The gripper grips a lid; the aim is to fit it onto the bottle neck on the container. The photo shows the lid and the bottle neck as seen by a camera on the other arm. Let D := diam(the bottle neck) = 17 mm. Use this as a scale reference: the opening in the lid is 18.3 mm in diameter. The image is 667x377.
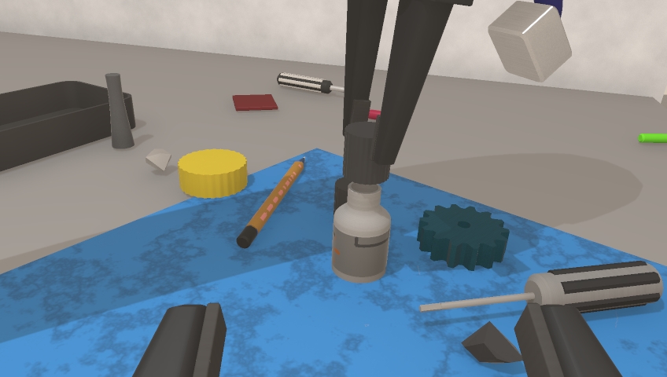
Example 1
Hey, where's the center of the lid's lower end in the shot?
[365, 174]
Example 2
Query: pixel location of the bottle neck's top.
[364, 186]
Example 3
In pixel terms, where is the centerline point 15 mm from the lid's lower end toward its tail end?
[368, 146]
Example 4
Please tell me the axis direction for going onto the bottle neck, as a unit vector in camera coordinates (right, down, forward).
[-0.04, 0.90, 0.44]
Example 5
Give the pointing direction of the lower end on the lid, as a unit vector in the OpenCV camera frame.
[-0.05, 0.89, 0.45]
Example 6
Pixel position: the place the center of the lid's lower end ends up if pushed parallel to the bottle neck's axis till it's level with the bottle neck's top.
[364, 186]
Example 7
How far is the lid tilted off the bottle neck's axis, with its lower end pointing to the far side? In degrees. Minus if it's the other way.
+1
